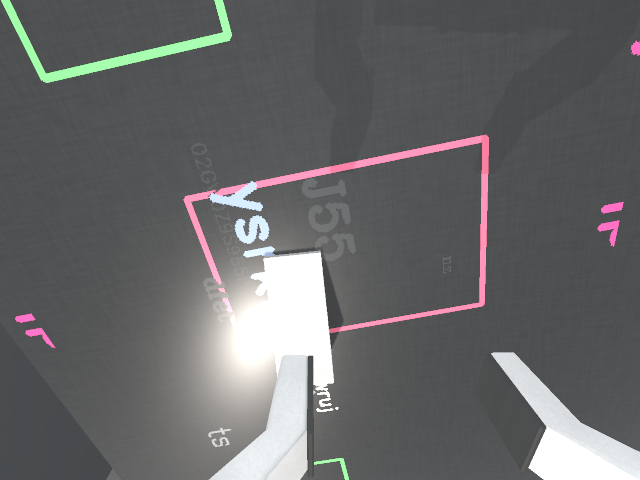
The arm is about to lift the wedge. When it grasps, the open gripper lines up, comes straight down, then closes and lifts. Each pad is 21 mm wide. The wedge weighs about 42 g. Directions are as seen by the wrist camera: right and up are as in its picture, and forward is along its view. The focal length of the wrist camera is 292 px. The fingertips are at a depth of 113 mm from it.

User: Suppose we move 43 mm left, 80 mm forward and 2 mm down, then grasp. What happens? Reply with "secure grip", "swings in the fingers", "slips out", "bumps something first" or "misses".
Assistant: secure grip

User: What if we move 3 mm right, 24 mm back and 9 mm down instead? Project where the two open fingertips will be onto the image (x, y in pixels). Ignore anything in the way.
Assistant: (320, 443) and (531, 438)

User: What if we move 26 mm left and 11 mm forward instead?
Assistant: (251, 363) and (403, 361)

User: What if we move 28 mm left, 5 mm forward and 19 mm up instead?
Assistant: (244, 322) and (405, 321)

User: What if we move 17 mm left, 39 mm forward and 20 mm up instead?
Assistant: (281, 301) and (405, 300)

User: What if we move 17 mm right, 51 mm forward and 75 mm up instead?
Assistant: (346, 198) and (460, 199)

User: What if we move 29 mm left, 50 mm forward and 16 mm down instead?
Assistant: (263, 363) and (379, 362)

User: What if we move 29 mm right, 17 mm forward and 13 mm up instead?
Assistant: (380, 328) and (523, 326)

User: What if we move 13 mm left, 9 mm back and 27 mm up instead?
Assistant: (276, 311) and (457, 310)
